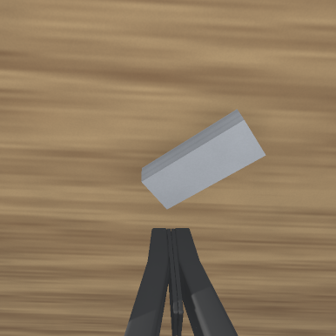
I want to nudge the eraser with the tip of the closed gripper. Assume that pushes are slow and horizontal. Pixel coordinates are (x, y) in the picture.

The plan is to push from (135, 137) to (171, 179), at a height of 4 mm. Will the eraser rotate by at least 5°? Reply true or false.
true
